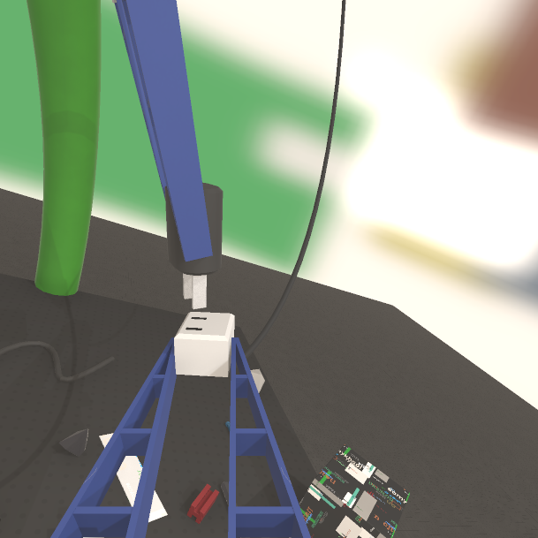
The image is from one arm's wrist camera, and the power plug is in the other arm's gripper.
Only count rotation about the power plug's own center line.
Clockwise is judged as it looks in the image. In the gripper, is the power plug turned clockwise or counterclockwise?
counterclockwise
